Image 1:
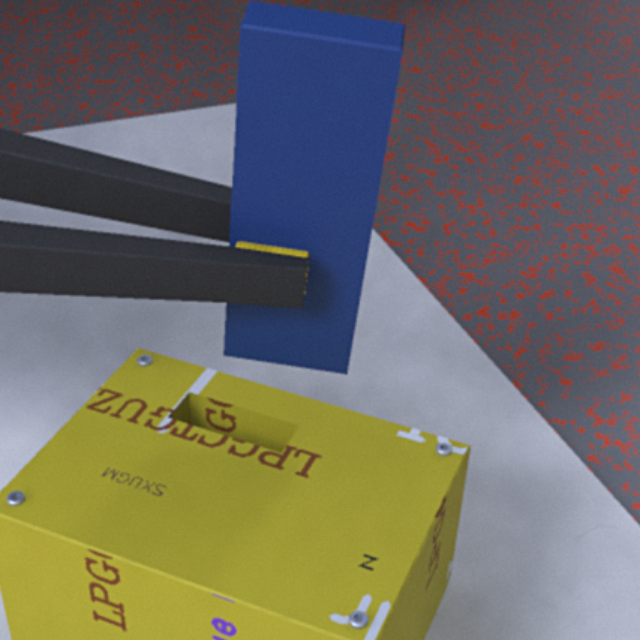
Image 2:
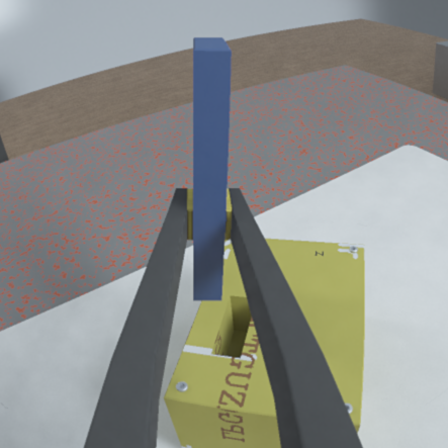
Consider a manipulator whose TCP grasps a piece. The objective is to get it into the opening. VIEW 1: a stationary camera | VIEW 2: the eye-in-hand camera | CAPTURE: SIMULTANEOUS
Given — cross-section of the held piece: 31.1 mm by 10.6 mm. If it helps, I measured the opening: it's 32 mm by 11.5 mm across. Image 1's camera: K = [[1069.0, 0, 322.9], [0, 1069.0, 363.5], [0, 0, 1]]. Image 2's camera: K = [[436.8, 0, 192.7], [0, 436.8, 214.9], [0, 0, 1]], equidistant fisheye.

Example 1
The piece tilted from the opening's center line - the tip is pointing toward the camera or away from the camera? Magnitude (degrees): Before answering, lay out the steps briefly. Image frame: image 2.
Tip at x=206, y=276
50 mm back along its center line: x=208, y=158
If it were straight, that would be at x=189, y=165
The difference has a component of 5.3 px away from the camera
At about 1.36 px/mm, that's 5.3 / 1.36 = 3.9 mm
Its tail end leans asin(3.9 / 50) = 4° that way, so its tip points toward the camera
=> 4° toward
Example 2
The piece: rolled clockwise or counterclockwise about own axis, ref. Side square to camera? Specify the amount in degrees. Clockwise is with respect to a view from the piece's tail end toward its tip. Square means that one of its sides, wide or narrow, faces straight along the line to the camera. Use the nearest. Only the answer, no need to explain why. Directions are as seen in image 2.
2° counterclockwise
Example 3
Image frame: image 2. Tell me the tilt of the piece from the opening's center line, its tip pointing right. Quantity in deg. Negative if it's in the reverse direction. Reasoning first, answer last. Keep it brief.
Tip at x=206, y=276
50 mm back along its center line: x=208, y=158
If it were straight, that would be at x=189, y=165
The difference has a component of 20.4 px right
At about 2.98 px/mm, that's 20.4 / 2.98 = 6.8 mm
Its tail end leans asin(6.8 / 50) = 8° that way, so its tip points left
=> -8
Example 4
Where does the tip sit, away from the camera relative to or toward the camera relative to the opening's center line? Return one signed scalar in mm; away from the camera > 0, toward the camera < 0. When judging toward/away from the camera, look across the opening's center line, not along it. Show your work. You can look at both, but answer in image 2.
Image 2: tip at x=206, y=276, opening at x=234, y=325
Image 1: tip at x=288, y=352, opening at x=233, y=421
Let g be the gap along the axis, d the offset away from image 2's camera, and s the offset to the right in image 2
s ≈ -8.7 mm
In image 2 it looks 20.4 mm out along the axis: 0.66 g + 0.75 d + 0.03 s = 20.4
In image 1 it looks 14.0 mm across the axis (right is positive): 0.99 d - 0.14 s = 14.0
Solving: g = 16.6 mm, d = 12.9 mm
=> 12.9
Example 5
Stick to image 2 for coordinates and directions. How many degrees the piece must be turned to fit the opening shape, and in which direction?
17° clockwise
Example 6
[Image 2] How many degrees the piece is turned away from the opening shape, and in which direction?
17° counterclockwise
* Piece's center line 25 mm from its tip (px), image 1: x=296, y=277
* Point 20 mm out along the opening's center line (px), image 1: x=232, y=358
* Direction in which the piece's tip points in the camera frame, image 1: [-0.10, 0.70, 0.71]
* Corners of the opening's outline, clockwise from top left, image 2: x=230, y=295, x=256, y=298, x=240, y=358, x=210, y=354
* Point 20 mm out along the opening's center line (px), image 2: x=231, y=289
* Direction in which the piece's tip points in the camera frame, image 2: [0.00, 0.87, 0.49]
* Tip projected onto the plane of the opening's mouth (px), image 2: x=211, y=305
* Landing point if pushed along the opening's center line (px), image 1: x=287, y=403
